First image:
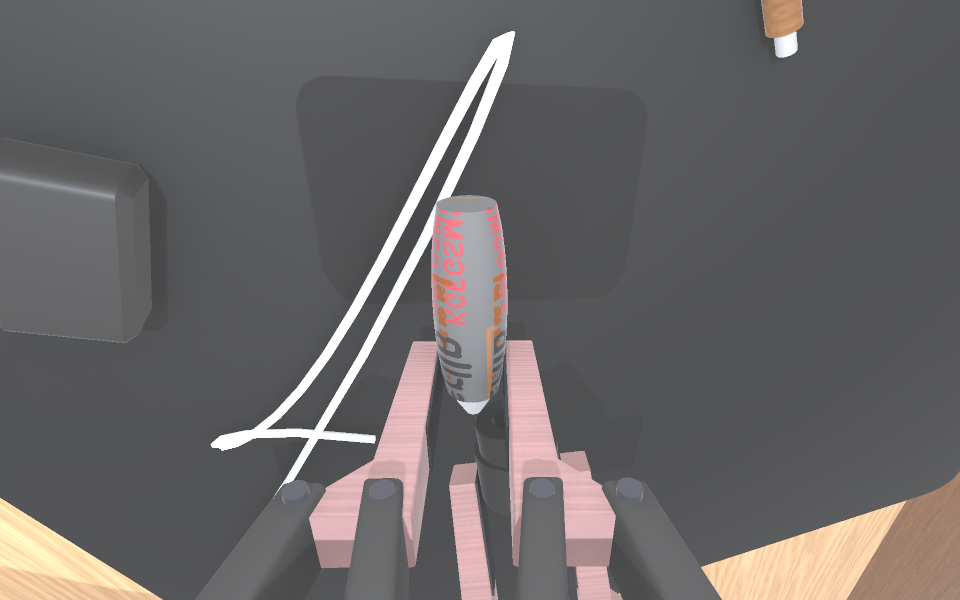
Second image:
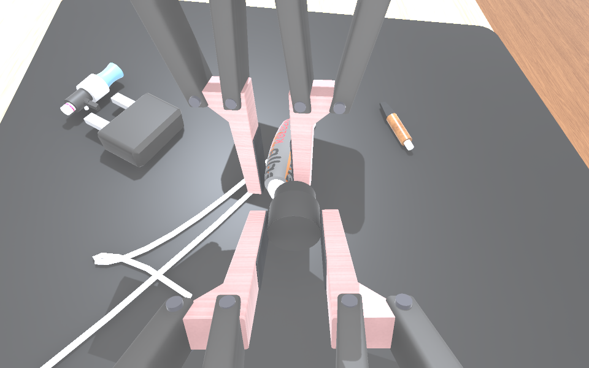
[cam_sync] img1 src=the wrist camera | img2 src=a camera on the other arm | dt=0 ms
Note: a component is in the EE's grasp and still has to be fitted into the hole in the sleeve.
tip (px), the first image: (473, 409)
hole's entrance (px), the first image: (511, 417)
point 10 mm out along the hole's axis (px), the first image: (506, 385)
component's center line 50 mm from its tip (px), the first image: (467, 235)
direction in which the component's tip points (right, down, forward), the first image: [0.01, 0.89, 0.46]
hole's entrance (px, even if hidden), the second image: (294, 196)
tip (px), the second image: (274, 196)
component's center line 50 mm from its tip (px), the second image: (290, 135)
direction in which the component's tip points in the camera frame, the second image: [-0.13, 0.72, -0.68]
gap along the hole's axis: 2.3 mm
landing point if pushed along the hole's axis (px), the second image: (274, 200)
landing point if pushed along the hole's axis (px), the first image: (474, 416)
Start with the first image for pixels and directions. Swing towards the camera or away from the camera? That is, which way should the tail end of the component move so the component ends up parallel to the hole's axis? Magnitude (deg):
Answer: away, 5.1°
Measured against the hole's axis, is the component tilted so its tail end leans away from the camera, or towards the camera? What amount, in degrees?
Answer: towards, 5.1°
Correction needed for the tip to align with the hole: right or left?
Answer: right
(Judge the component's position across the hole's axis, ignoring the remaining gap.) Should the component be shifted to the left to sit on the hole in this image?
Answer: No
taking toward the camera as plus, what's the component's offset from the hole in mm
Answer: -3.4 mm
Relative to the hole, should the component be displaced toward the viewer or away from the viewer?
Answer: Toward the viewer
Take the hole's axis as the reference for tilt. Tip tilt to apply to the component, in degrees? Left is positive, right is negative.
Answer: -7.0°
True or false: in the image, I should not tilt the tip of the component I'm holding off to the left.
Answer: True
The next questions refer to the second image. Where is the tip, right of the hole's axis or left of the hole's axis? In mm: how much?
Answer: left, 9.7 mm
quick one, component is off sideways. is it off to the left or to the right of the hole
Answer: to the left
